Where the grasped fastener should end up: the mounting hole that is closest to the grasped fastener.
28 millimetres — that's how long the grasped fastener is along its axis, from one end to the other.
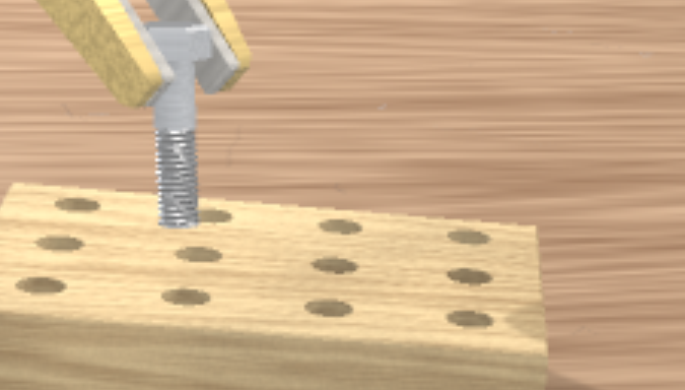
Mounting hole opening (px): (186,297)
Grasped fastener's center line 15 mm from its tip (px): (175,118)
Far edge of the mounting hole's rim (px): (186,288)
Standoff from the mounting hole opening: 12.0 mm
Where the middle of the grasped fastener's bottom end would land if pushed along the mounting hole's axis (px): (177,305)
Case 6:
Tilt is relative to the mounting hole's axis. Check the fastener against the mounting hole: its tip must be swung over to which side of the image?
Left
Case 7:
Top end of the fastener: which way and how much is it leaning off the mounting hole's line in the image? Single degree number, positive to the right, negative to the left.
-4°
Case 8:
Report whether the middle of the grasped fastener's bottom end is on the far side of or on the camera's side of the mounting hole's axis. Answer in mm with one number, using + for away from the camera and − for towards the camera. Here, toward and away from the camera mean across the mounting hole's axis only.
-3.5
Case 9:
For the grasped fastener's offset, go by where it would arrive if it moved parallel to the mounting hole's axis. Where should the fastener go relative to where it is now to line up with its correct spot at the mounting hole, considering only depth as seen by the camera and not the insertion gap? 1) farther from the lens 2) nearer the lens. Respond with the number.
1
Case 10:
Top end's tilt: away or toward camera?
away
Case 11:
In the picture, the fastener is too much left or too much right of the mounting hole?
Too much left
